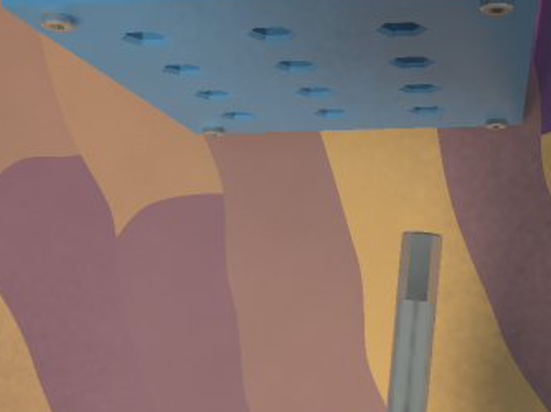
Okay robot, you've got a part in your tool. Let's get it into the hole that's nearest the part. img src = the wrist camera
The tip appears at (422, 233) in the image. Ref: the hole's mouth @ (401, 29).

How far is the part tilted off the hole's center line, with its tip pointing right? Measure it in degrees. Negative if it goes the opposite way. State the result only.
+6

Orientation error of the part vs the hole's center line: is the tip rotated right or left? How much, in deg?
right, 6°
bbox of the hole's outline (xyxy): [380, 23, 422, 35]
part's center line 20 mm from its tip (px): (410, 368)
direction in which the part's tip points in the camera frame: [0.09, -1.00, -0.04]
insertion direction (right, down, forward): [-0.01, -1.00, -0.02]
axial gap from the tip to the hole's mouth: 29.7 mm
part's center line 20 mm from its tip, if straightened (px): (423, 369)
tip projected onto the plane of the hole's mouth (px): (420, 29)
